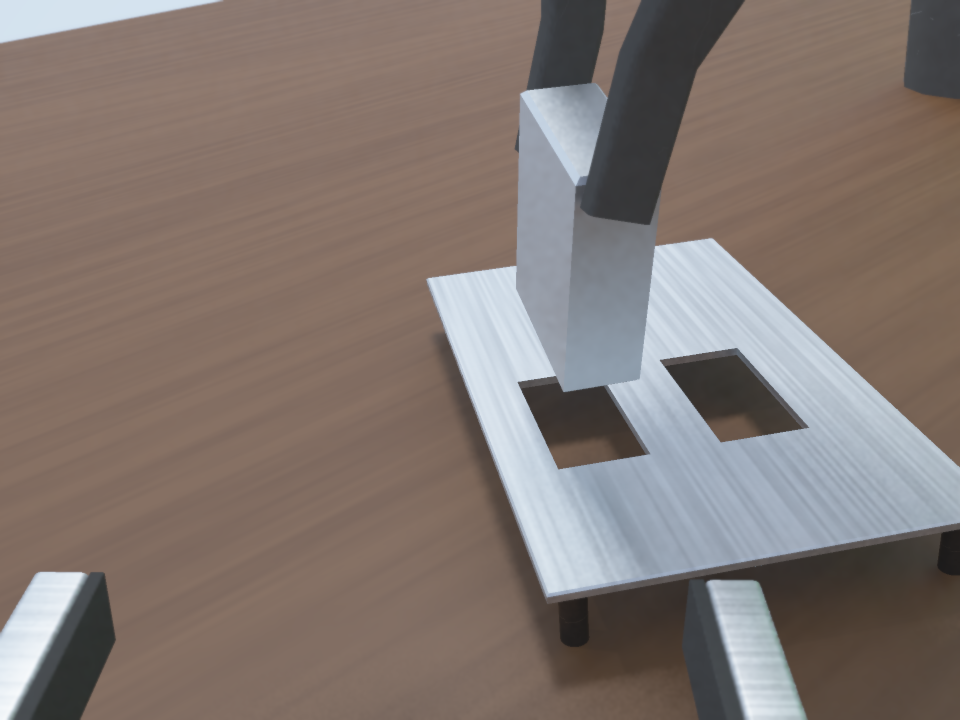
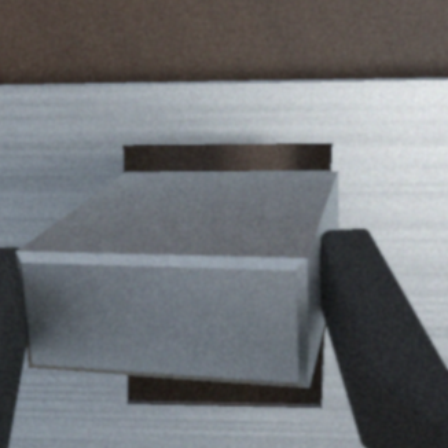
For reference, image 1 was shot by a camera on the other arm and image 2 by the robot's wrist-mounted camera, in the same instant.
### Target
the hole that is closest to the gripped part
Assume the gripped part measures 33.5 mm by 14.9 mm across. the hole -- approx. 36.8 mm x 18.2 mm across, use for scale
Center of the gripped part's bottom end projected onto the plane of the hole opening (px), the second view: [226, 192]
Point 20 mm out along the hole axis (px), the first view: [576, 327]
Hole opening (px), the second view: [226, 194]
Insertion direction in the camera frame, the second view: [0.10, -0.25, 0.96]
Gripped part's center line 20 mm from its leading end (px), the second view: [203, 253]
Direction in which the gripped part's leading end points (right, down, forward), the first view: [0.00, 0.77, 0.64]
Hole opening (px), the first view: [579, 415]
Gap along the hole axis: 18.3 mm
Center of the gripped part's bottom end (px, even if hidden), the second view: [230, 216]
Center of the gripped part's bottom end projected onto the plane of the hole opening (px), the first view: [577, 415]
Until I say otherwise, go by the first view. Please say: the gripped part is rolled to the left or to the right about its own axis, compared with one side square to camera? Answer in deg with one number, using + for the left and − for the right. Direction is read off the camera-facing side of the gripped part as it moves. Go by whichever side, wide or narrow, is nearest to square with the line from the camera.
-20
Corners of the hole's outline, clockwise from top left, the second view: [122, 144], [333, 142], [328, 243], [124, 243]
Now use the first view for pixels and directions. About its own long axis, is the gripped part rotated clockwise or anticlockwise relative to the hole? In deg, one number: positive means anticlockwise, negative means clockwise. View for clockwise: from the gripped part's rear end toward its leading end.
3
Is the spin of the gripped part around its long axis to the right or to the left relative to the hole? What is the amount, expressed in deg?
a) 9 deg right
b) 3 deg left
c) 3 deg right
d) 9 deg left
c
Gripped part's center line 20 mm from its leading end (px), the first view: [579, 251]
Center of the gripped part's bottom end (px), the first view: [574, 335]
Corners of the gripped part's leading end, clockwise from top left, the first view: [521, 294], [581, 285], [632, 380], [566, 391]
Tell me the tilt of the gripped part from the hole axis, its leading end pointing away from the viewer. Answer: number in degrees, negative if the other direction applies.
12
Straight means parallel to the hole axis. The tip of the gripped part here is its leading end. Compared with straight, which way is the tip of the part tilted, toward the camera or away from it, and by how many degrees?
Away from the camera, 12°
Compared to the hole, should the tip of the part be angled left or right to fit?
Right.
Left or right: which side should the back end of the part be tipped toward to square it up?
Left
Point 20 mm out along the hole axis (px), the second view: [231, 220]
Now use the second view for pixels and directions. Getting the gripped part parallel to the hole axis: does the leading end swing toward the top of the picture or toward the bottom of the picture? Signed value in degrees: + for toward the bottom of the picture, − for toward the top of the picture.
2
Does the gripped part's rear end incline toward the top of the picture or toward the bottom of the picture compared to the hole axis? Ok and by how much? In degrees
2 deg down
